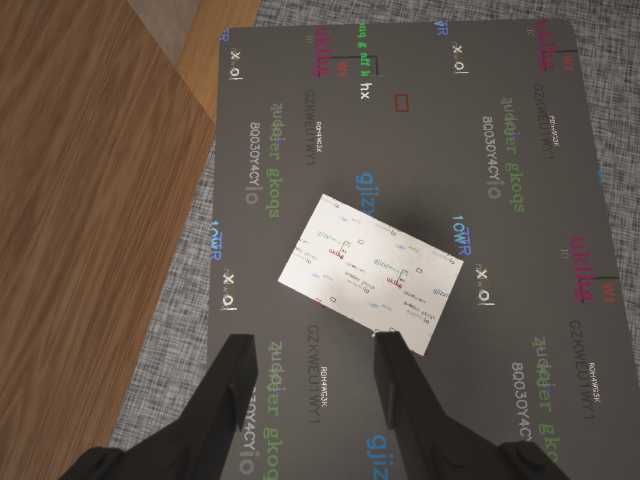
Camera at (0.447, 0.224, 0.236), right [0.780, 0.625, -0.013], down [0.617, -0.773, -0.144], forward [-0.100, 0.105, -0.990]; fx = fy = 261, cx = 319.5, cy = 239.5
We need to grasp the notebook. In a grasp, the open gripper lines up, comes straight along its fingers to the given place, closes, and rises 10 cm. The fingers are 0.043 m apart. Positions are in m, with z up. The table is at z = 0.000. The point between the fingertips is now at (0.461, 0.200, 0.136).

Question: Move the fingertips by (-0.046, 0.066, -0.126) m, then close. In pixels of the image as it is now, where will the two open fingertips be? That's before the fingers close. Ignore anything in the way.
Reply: (301, 218) and (350, 217)

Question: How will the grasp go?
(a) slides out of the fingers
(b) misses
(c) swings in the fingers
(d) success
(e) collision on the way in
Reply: e
